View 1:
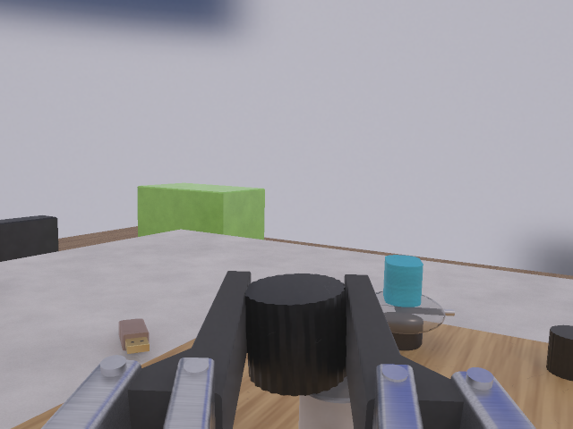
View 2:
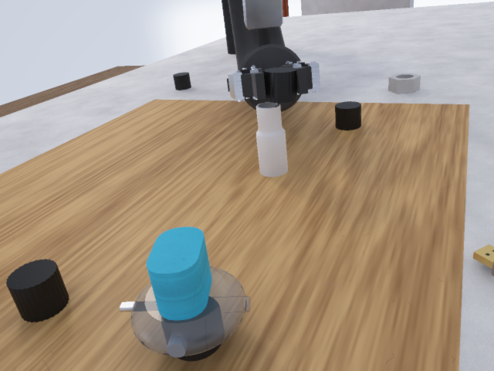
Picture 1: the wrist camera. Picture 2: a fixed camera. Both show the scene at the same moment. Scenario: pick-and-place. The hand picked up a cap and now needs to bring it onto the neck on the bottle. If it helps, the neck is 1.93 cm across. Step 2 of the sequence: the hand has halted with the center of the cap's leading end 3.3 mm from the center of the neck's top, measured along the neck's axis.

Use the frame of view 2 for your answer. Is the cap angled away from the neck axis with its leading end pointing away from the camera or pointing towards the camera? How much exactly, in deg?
Towards, 3°
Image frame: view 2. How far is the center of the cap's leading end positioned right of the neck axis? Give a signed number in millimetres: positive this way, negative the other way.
10.1
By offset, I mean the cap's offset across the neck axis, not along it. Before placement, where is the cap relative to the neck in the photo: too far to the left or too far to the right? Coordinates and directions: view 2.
It's too far to the right.
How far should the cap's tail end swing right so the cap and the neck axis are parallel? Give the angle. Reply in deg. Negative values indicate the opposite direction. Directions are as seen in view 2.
-4
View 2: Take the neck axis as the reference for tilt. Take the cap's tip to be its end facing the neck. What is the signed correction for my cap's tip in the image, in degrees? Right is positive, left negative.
4°
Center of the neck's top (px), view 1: (336, 383)
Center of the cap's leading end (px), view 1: (298, 370)
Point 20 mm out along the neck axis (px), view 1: (339, 309)
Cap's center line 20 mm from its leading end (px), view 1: (294, 297)
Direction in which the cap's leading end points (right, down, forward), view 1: [0.05, 0.99, 0.17]
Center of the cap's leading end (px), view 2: (280, 99)
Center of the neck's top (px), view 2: (268, 104)
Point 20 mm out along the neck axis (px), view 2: (265, 79)
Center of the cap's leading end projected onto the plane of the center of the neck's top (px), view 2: (280, 103)
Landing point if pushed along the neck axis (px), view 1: (297, 382)
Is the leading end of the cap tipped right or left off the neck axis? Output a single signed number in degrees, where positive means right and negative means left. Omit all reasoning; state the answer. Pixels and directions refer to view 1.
4
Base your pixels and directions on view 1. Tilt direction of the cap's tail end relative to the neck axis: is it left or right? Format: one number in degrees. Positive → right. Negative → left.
-4
